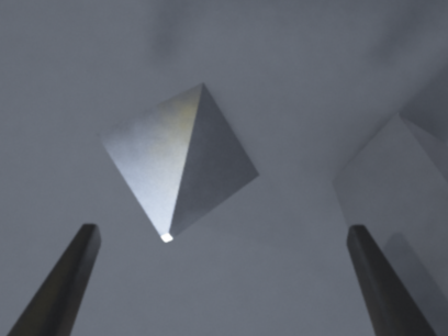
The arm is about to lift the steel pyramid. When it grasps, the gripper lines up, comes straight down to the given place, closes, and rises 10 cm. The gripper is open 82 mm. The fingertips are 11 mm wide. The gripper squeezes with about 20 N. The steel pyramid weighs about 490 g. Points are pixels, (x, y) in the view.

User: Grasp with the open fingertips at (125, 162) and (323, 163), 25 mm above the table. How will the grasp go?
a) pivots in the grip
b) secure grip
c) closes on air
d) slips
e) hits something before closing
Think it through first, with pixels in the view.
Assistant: Way in: clear.
The fingers overlap it by 18 mm from their tips.
They meet a corner or a slope.
That's too steep for friction to hold.
Answer: d
